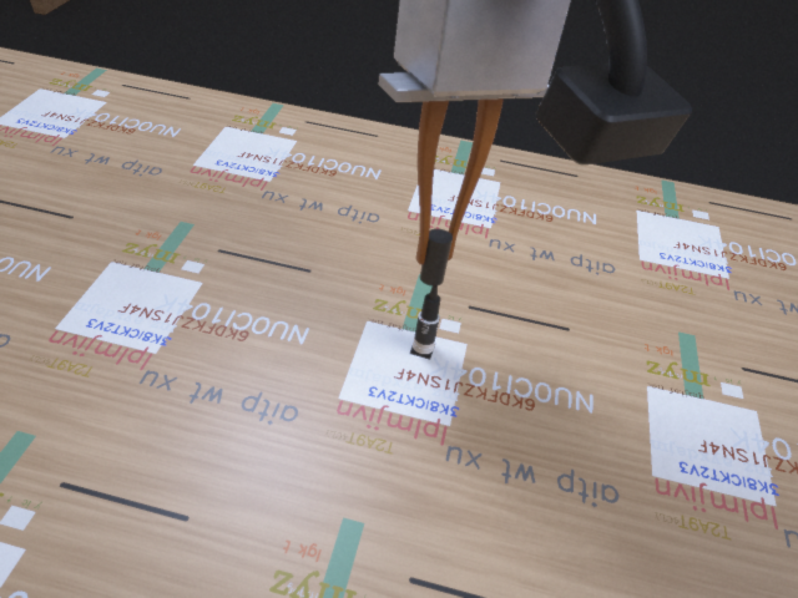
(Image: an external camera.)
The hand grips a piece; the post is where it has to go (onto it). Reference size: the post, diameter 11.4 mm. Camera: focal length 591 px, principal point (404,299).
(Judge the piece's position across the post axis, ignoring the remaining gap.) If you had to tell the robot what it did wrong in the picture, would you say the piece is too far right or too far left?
I'd say it's too far left.
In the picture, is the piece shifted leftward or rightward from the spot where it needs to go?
It's shifted leftward.
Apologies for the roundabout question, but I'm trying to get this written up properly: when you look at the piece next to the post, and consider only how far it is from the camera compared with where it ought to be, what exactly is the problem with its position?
It's too far from the camera
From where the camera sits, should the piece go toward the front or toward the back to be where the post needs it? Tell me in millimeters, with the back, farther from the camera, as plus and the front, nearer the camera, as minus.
-2.8 mm
